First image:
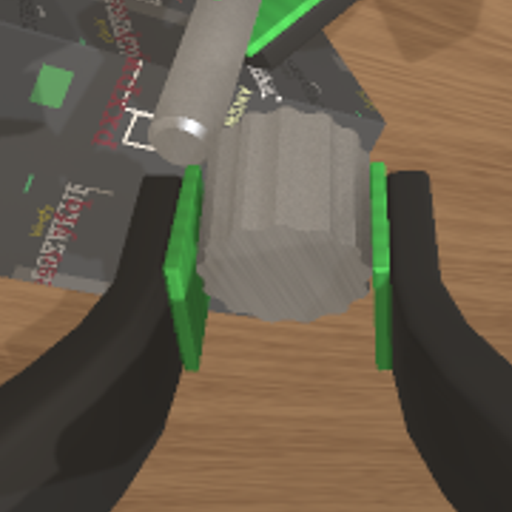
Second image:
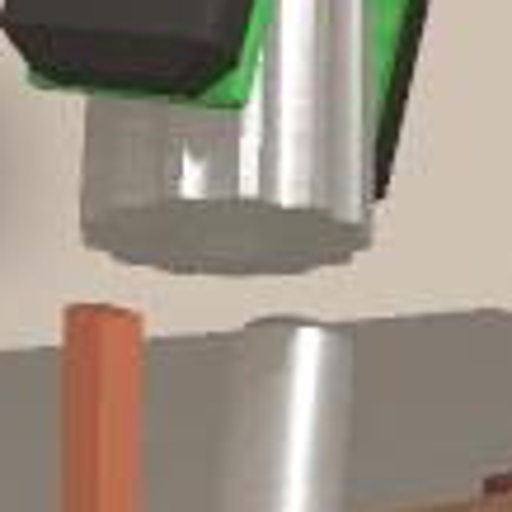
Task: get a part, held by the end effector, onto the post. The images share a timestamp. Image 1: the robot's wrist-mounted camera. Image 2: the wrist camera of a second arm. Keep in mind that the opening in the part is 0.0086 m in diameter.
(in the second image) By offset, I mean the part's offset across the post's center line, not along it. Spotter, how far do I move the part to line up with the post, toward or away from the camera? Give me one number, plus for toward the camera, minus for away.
-12 mm

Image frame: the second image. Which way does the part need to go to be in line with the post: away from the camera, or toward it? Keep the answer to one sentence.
It needs to go away from the camera.

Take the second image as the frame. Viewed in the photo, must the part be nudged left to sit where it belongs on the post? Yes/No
No

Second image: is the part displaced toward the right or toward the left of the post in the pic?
toward the left

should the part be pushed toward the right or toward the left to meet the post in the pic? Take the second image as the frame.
toward the right

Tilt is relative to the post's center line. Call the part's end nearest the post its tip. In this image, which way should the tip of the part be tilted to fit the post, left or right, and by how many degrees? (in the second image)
Left, 5 degrees

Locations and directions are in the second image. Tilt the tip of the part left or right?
Left

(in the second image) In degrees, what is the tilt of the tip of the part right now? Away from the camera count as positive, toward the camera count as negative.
+6°
